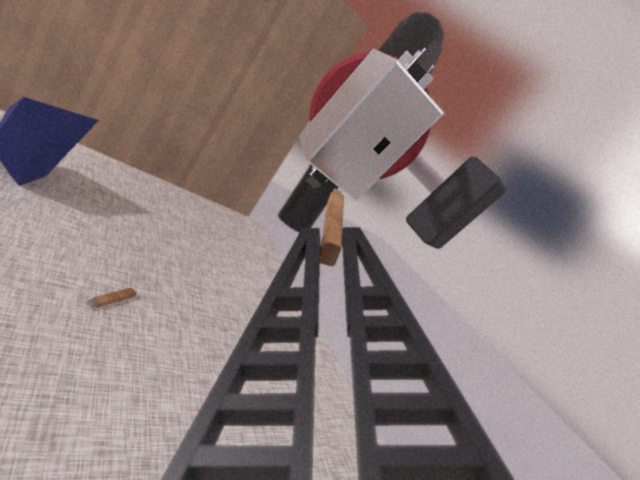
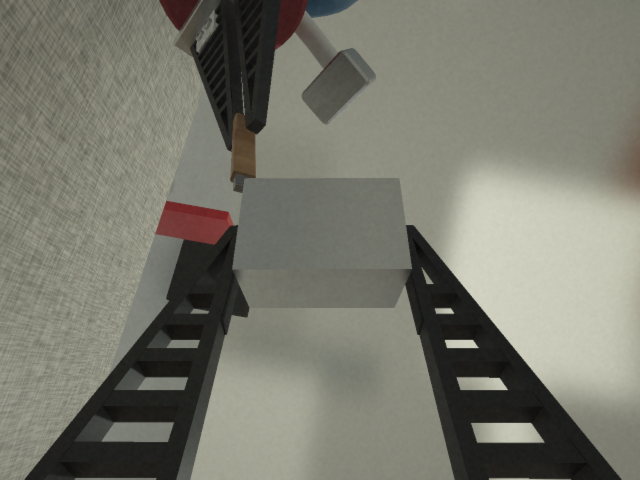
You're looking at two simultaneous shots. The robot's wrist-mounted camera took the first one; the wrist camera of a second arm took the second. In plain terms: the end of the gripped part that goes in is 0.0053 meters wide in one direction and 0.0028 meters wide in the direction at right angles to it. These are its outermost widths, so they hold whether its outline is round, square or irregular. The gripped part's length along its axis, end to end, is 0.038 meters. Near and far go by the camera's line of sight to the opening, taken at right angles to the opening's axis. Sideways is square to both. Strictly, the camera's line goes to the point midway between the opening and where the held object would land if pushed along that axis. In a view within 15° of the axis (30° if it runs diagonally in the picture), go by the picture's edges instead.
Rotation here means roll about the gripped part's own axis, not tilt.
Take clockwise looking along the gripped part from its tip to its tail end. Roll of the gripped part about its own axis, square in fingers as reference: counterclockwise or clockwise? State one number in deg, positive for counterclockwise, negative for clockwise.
18

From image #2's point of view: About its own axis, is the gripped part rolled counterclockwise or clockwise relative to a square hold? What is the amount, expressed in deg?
counterclockwise, 18°

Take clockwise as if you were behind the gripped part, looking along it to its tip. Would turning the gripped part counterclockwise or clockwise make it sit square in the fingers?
counterclockwise
